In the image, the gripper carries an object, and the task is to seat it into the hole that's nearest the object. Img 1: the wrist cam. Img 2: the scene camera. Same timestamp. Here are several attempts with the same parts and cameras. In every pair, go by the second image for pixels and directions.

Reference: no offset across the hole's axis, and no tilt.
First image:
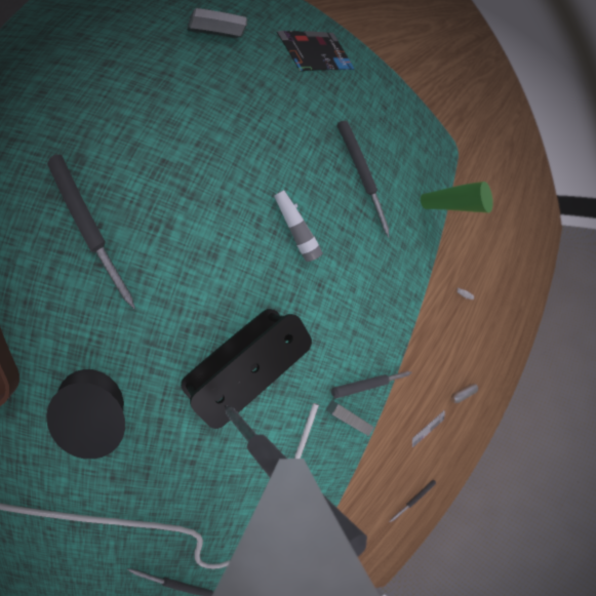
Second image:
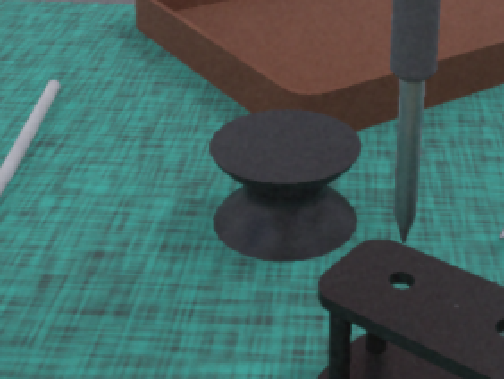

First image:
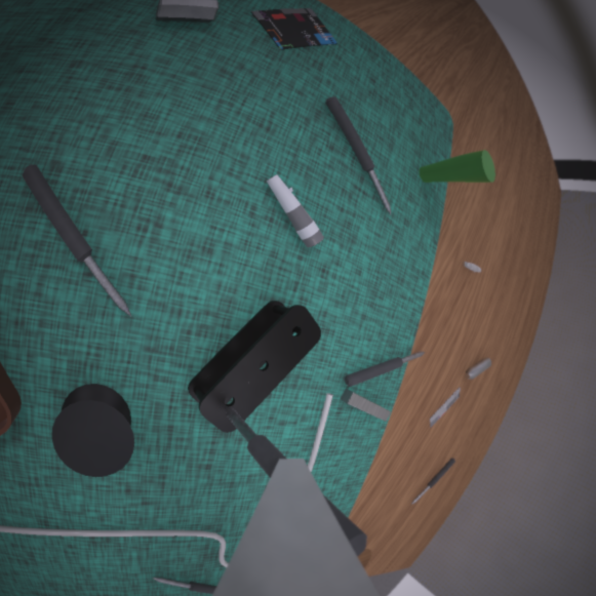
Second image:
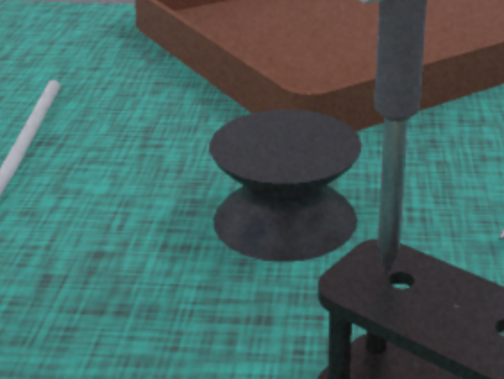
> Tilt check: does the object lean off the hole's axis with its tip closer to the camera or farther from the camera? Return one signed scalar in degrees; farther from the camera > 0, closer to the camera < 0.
0
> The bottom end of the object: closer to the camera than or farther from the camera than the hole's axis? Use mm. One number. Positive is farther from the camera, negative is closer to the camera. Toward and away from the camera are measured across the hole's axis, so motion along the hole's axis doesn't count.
1.4
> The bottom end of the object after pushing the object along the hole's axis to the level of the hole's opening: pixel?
(387, 274)

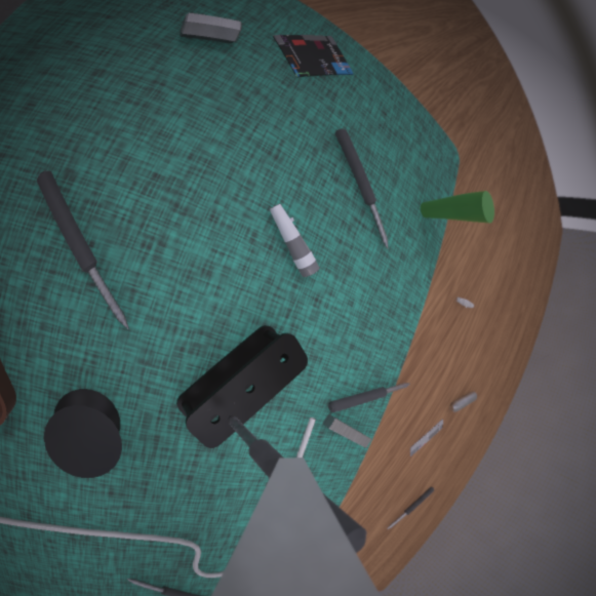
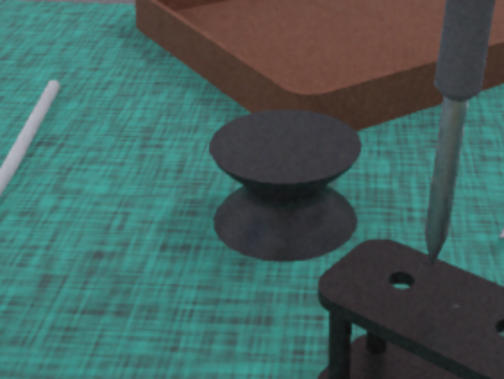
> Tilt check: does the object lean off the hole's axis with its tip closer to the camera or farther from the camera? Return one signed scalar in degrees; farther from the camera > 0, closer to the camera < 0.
-3
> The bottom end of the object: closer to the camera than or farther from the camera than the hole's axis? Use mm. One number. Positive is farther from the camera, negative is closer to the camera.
-3.2
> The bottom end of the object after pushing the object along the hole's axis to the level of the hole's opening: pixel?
(429, 292)

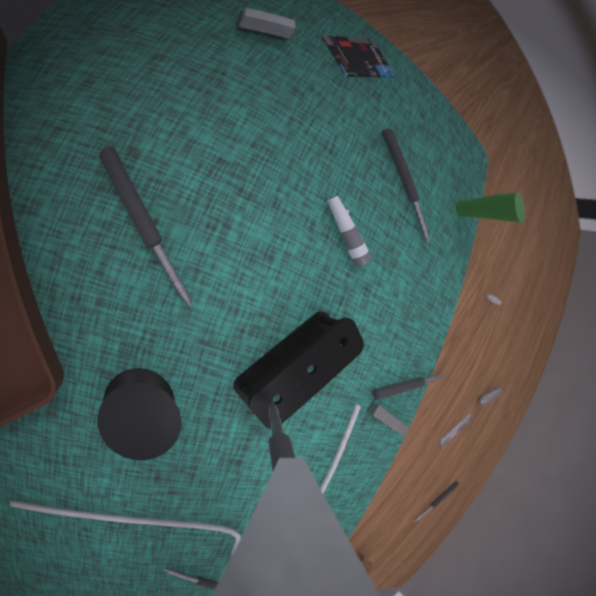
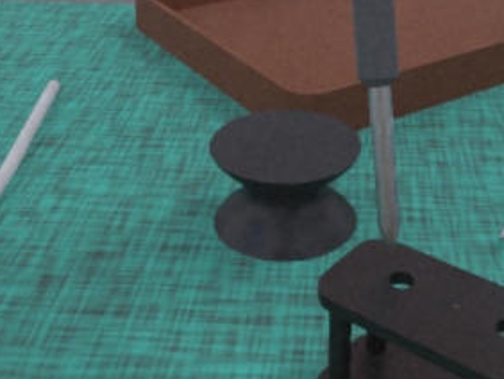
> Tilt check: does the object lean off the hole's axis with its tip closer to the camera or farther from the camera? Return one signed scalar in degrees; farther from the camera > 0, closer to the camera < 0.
-18
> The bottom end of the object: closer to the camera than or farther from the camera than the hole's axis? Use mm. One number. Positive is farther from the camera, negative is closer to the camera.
3.9
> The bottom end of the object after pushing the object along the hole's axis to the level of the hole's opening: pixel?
(391, 268)

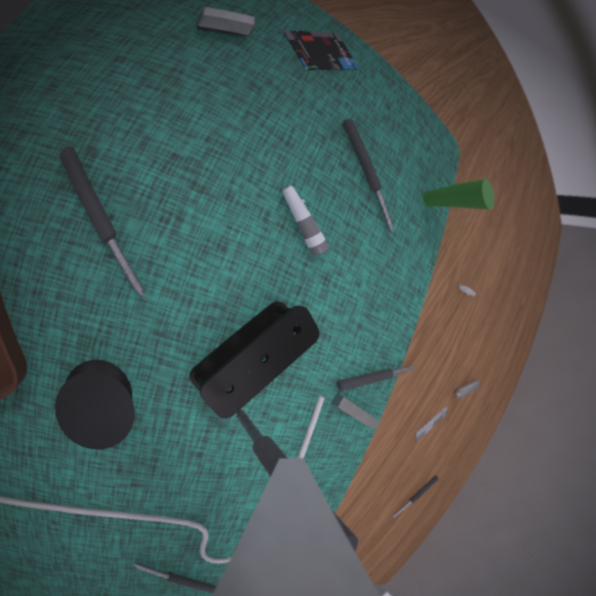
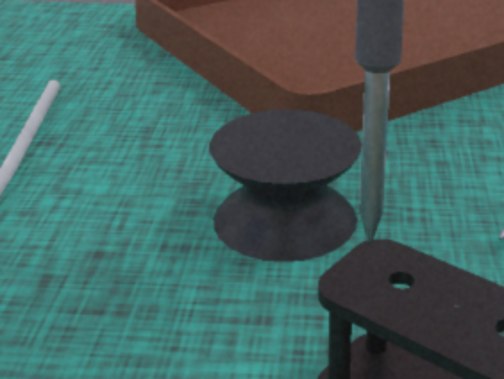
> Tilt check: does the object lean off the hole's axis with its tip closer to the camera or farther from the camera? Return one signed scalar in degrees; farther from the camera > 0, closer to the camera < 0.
-6
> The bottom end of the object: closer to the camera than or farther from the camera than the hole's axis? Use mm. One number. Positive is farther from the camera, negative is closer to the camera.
-3.5
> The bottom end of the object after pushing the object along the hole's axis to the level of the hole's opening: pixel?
(368, 287)
